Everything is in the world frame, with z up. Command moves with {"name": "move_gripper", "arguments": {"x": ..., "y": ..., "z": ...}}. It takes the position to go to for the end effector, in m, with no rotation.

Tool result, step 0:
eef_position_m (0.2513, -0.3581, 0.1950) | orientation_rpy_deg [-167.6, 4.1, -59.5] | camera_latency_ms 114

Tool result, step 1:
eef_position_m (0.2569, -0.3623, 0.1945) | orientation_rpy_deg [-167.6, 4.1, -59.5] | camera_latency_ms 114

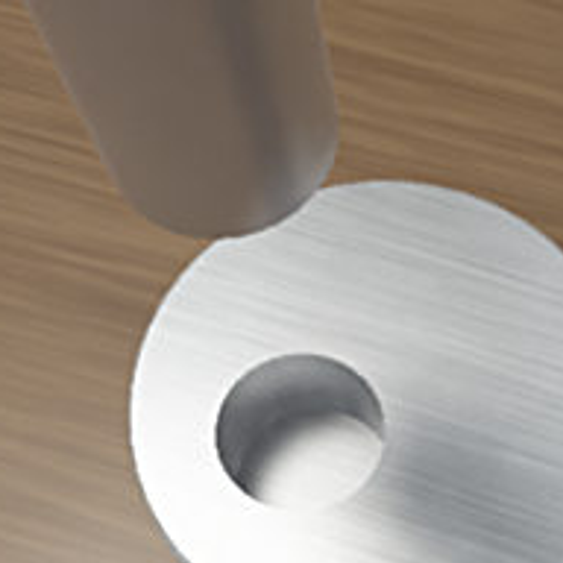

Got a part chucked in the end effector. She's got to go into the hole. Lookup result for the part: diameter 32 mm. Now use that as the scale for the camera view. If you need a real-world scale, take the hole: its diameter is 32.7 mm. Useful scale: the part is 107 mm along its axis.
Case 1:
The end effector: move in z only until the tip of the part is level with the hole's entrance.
{"name": "move_gripper", "arguments": {"x": 0.2569, "y": -0.3623, "z": 0.1162}}
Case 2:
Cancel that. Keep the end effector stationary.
{"name": "move_gripper", "arguments": {"x": 0.2569, "y": -0.3623, "z": 0.1945}}
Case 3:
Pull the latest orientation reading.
[-167.6, 4.1, -59.5]
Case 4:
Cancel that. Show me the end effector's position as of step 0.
(0.2513, -0.3581, 0.1950)
